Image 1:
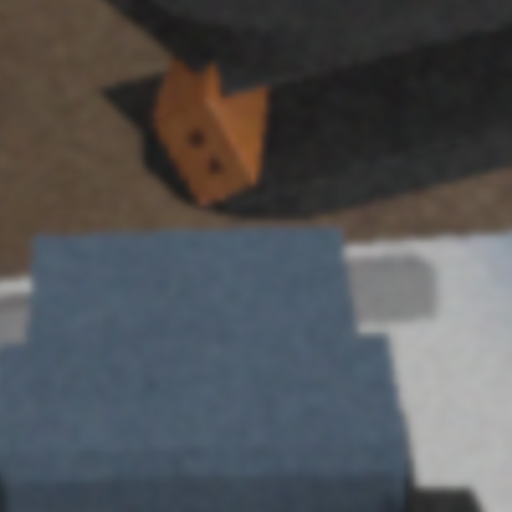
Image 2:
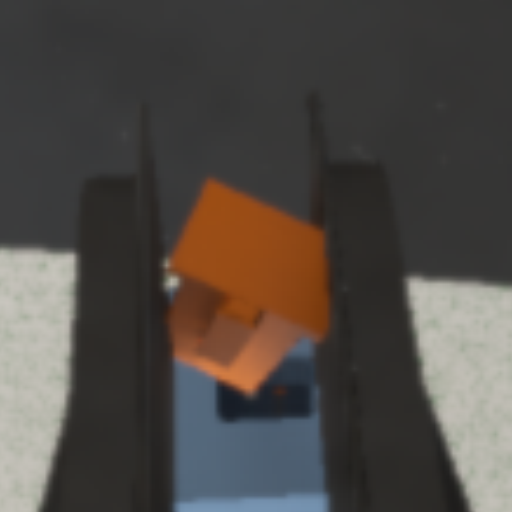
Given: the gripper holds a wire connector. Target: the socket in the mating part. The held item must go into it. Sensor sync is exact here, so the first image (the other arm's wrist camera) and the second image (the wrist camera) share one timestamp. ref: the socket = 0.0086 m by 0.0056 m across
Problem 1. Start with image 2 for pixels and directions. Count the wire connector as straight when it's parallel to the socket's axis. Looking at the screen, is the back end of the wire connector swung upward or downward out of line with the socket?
downward

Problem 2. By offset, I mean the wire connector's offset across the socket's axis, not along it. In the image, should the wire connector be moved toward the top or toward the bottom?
Top

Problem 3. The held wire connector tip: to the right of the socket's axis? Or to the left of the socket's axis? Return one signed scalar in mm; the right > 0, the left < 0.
-3.6

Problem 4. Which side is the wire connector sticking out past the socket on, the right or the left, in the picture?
left

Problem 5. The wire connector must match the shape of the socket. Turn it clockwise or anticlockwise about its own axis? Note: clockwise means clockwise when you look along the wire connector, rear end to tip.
Anticlockwise

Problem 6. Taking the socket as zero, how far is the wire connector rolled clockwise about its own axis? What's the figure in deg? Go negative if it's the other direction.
27

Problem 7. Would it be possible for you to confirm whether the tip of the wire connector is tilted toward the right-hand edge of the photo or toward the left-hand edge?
It is tilted toward the left-hand edge.

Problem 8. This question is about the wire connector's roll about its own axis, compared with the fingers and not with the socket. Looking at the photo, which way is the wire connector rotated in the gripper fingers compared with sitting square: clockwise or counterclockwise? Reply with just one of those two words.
clockwise
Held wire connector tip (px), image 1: (204, 152)
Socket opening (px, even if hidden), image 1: (192, 369)
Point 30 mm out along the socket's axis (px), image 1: (184, 142)
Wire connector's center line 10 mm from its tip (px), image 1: (214, 104)
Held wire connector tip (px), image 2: (216, 340)
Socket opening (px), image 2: (265, 388)
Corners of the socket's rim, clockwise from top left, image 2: (214, 359), (313, 354), (317, 417), (217, 422)
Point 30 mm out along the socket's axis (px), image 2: (265, 286)
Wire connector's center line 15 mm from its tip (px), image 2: (239, 301)
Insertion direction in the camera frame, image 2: [0.10, 0.25, 0.96]
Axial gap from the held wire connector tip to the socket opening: 22.2 mm
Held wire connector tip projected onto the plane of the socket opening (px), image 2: (224, 407)
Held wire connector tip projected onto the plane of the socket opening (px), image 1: (214, 324)
